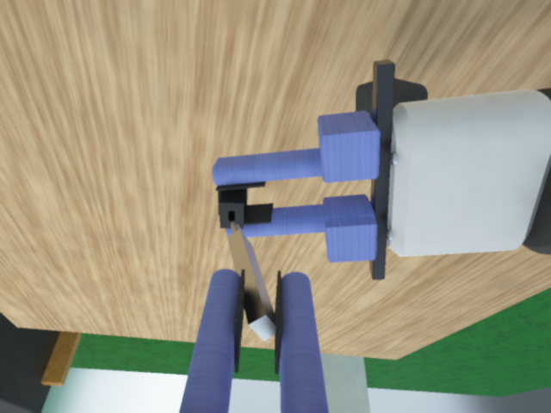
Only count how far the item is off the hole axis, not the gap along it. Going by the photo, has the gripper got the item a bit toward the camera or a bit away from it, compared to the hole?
A bit toward the camera, 1.8 mm.
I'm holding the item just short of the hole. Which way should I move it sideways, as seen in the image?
Left.
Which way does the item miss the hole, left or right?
right
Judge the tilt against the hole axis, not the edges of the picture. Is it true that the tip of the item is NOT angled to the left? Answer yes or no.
no
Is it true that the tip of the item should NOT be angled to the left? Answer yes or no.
yes
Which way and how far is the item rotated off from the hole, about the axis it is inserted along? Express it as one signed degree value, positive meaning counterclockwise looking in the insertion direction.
+31°
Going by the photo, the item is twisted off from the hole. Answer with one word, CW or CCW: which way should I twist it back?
CW
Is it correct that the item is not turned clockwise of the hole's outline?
Yes
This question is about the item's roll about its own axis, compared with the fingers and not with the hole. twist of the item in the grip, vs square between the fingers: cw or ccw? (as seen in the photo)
ccw
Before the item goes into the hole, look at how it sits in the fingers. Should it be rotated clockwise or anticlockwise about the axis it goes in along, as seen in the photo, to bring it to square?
It should be rotated clockwise.
